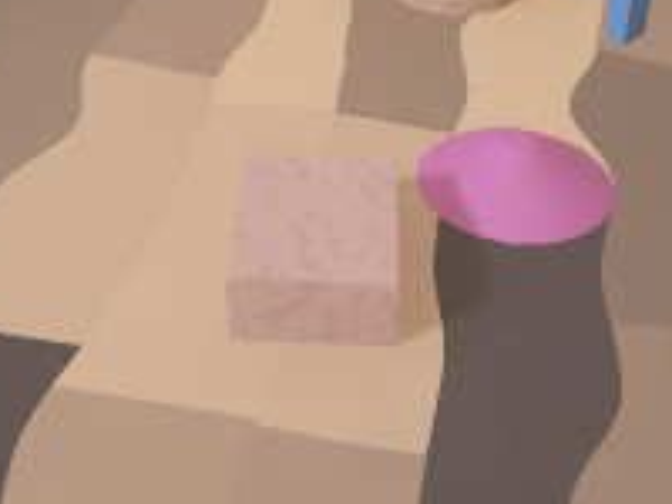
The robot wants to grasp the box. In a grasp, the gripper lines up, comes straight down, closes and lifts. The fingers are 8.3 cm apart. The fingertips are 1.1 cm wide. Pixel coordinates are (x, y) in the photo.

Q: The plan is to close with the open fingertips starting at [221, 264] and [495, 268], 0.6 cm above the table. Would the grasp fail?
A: No
